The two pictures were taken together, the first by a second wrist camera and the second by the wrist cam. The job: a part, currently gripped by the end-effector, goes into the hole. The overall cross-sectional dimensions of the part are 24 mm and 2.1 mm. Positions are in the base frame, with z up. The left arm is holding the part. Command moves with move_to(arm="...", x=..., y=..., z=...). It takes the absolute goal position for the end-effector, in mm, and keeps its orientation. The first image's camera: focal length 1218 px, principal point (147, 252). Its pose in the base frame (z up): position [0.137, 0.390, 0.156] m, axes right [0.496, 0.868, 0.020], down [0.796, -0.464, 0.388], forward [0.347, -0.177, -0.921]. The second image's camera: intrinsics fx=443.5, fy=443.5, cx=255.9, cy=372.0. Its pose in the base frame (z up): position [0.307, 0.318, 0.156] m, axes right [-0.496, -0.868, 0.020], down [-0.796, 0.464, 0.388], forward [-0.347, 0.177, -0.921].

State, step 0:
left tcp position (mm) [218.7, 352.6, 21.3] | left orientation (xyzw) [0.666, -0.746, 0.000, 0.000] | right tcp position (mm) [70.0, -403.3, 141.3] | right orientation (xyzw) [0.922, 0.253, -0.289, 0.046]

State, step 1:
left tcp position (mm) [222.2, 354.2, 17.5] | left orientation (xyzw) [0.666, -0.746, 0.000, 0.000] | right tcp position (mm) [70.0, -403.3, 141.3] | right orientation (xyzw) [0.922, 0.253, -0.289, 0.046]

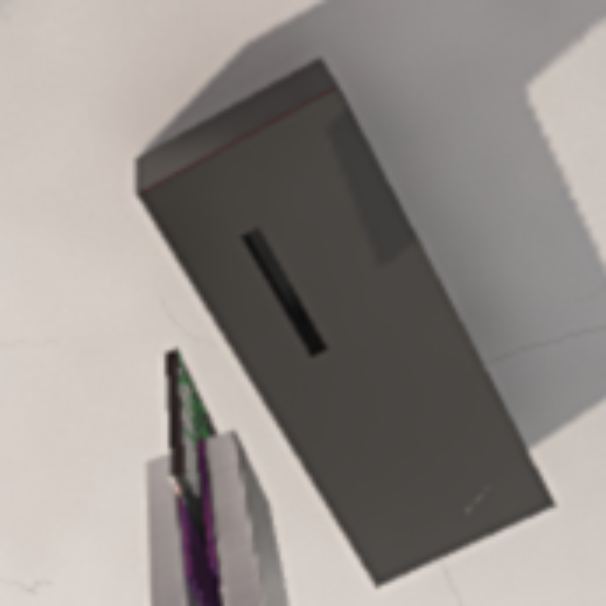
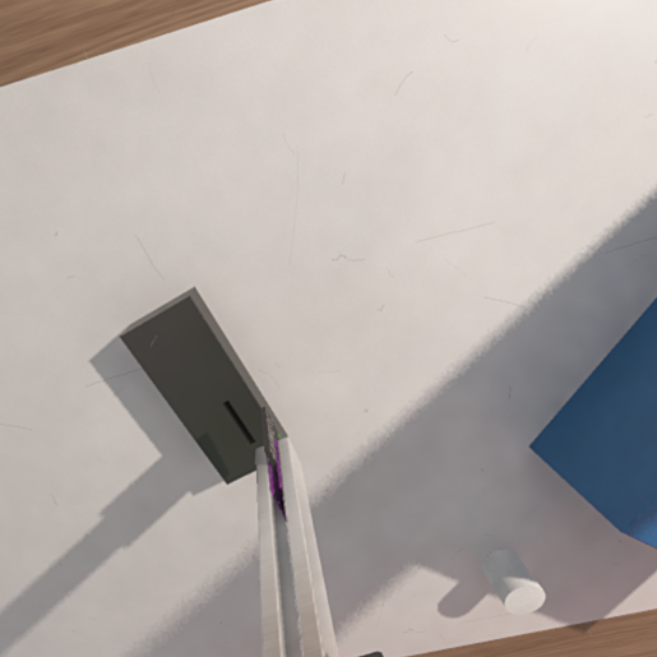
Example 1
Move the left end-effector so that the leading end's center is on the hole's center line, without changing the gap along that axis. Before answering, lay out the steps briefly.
Now at [222.2, 354.2, 17.5]
Move by [-0.5, 17.2, 0.0]
x: 222.2 - 0.5 = 221.7
y: 354.2 + 17.2 = 371.4
z: 17.5 + 0.0 = 17.5
Final answer: move_to(arm="left", x=221.7, y=371.4, z=17.5)

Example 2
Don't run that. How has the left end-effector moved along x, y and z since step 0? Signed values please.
[3.5, 1.6, -3.8]

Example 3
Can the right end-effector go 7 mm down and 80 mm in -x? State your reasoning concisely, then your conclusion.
Now at [70.0, -403.3, 141.3]
Move by [-80.0, 0.0, -7.0]
x: 70.0 - 80.0 = -10.0
y: -403.3 + 0.0 = -403.3
z: 141.3 - 7.0 = 134.3
Final answer: move_to(arm="right", x=-10.0, y=-403.3, z=134.3)
